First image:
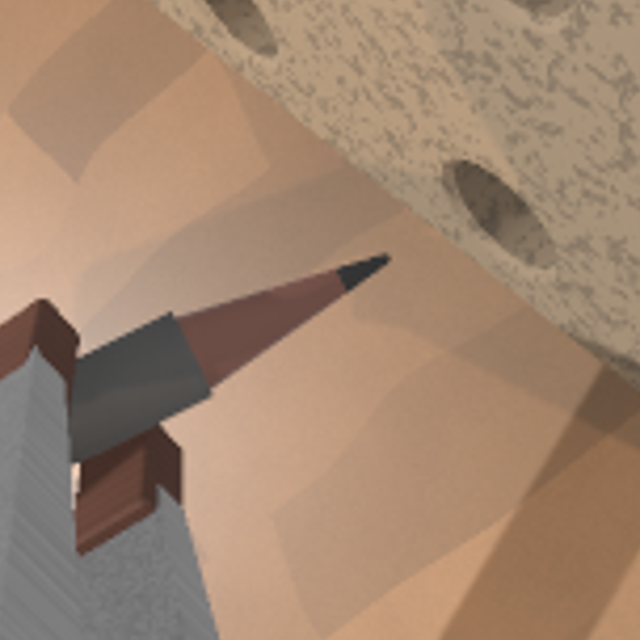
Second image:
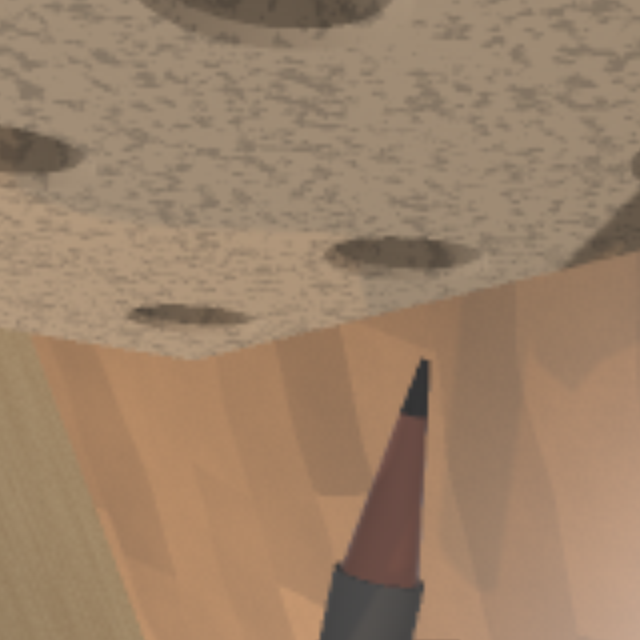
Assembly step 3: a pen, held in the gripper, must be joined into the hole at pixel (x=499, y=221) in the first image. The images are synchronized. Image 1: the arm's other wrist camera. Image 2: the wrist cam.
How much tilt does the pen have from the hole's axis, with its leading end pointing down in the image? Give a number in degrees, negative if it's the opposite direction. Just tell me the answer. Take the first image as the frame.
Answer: +17
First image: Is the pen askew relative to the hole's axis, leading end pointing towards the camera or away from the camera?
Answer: Towards
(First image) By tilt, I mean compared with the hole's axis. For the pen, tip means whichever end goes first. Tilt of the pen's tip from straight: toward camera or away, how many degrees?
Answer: Toward, 8°
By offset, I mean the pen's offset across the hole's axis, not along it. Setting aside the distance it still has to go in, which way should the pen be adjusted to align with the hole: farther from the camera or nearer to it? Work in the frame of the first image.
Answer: Nearer
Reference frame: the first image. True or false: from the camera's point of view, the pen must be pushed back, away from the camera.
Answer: False
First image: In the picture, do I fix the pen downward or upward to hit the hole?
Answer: Fix it downward in the picture.
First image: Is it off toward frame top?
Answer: Yes
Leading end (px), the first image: [388, 257]
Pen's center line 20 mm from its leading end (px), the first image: [224, 338]
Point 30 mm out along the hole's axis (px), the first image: [287, 420]
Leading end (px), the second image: [425, 359]
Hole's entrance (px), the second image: [407, 260]
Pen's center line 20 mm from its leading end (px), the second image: [387, 540]
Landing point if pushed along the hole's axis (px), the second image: [427, 295]
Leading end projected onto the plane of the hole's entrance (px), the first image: [432, 217]
